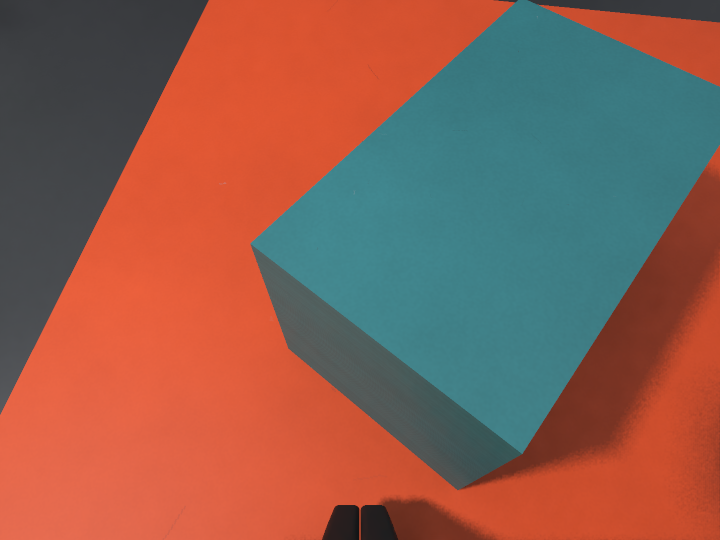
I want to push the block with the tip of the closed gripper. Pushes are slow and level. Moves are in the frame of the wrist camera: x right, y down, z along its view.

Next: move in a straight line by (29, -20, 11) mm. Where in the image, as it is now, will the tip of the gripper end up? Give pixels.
(474, 429)

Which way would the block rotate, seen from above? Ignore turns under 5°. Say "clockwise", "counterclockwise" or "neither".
counterclockwise

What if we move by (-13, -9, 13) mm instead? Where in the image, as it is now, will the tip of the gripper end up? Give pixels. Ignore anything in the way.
(308, 469)
